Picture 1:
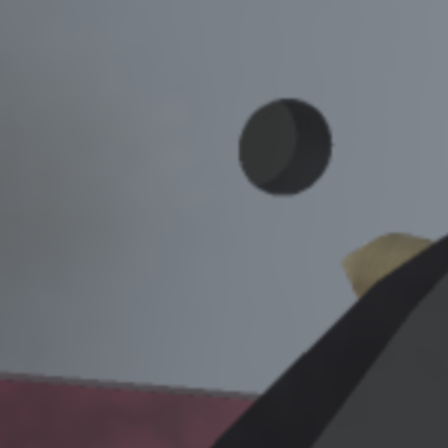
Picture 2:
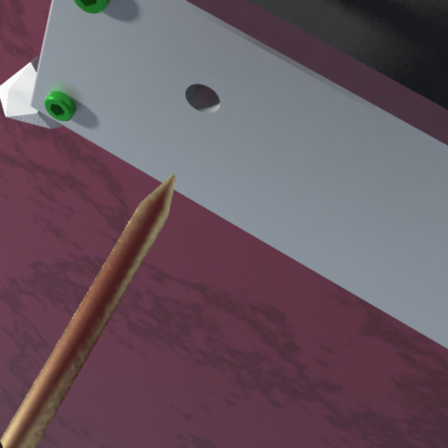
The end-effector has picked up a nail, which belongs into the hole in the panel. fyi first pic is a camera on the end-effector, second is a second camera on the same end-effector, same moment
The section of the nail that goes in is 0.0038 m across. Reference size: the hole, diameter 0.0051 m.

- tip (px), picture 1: (347, 262)
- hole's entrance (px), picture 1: (285, 147)
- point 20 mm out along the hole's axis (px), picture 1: (446, 185)
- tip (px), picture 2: (174, 175)
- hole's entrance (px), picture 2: (202, 98)
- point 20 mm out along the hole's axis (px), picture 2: (133, 208)
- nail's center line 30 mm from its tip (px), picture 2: (57, 376)
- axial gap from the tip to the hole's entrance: 15.7 mm
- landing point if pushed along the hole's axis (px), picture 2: (228, 87)
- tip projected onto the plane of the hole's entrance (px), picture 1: (229, 223)
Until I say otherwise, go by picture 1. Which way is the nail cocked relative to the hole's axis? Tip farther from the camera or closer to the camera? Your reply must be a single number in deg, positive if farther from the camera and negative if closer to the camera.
+1
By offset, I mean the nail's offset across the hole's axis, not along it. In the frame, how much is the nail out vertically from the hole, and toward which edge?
4.5 mm, toward the bottom edge
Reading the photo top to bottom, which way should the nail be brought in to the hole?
Toward the top
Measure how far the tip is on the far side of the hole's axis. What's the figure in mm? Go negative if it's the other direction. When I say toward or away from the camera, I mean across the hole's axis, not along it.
-1.7
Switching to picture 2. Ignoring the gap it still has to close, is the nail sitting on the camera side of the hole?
Yes
